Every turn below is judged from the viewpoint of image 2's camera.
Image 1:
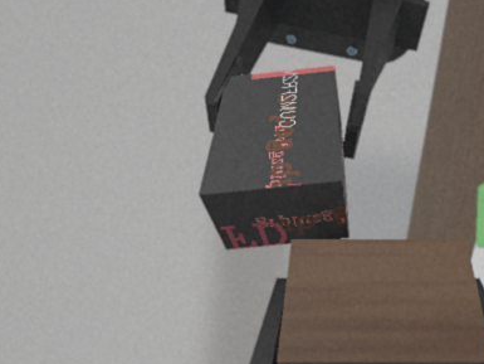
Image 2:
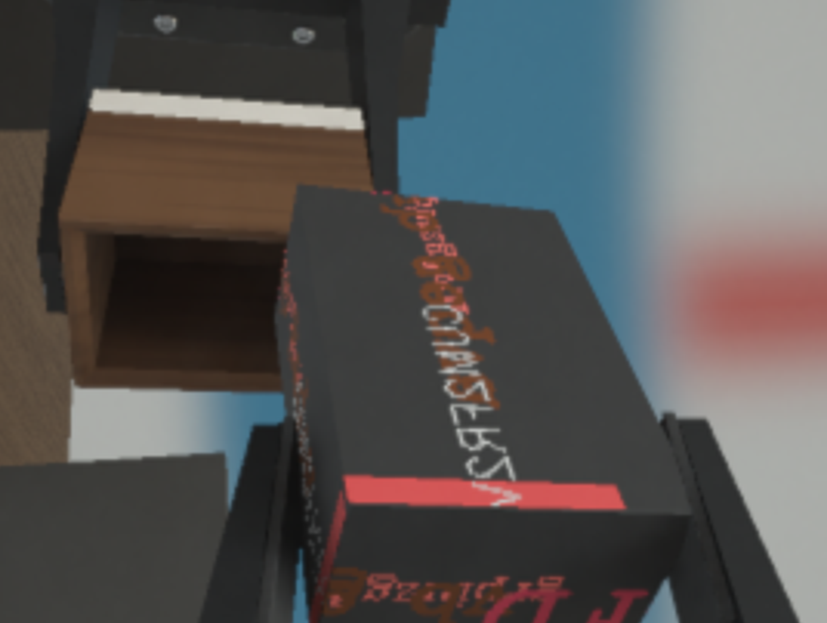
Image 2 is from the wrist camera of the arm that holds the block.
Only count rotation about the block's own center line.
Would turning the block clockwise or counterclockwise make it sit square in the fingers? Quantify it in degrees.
Counterclockwise, 13°
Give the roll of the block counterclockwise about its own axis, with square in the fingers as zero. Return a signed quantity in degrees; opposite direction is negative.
-13
